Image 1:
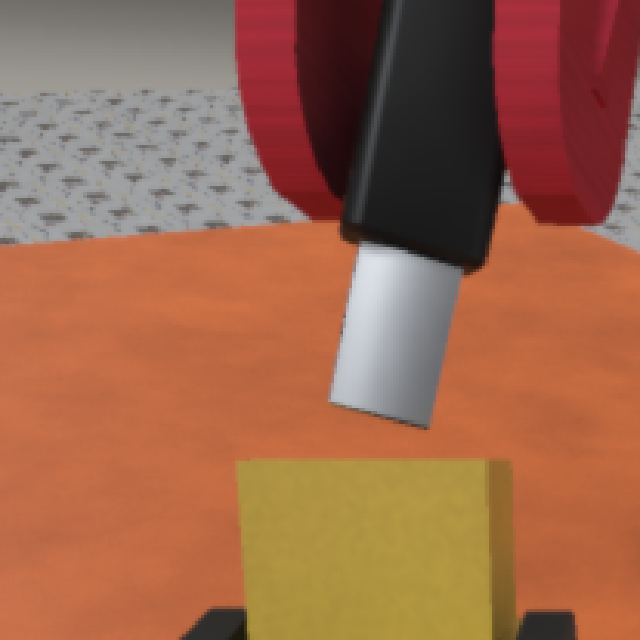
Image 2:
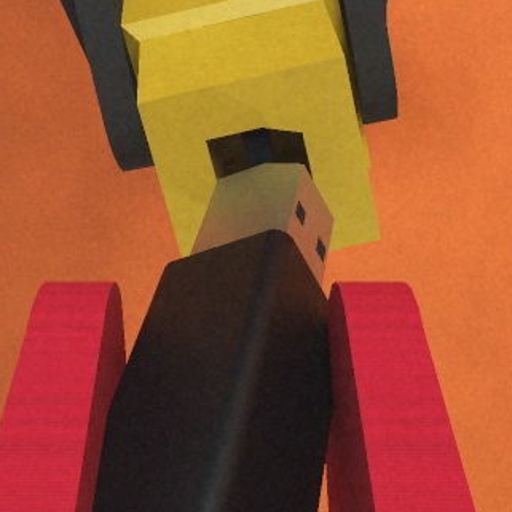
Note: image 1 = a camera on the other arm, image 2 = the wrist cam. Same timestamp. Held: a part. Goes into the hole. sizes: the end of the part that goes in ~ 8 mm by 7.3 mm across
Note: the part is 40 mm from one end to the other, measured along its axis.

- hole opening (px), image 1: (386, 459)
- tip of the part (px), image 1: (376, 415)
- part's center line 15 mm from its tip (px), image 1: (417, 213)
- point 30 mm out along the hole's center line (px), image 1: (365, 26)
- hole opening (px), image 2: (263, 173)
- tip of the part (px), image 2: (279, 203)
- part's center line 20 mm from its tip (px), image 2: (233, 375)
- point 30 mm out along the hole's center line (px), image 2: (306, 429)
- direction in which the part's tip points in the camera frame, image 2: [0.19, -0.44, 0.88]
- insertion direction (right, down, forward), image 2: [-0.05, -0.39, 0.92]
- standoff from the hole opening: 3 mm
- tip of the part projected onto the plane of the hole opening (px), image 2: (275, 183)
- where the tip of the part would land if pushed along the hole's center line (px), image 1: (378, 459)
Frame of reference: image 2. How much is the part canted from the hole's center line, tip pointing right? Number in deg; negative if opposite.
14
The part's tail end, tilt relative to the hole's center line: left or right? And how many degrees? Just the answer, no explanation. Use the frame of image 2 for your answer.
14° left
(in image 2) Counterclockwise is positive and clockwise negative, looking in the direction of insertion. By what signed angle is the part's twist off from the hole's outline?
+15°
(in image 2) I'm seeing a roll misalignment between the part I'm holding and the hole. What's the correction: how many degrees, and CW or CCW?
15° CW
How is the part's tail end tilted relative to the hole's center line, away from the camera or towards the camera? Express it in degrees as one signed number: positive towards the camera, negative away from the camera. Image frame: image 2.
-1
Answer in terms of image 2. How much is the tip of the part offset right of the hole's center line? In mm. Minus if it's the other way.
1
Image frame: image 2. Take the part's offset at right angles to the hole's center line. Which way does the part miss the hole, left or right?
right
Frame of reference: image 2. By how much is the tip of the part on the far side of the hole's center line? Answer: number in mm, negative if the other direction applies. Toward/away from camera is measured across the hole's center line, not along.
1
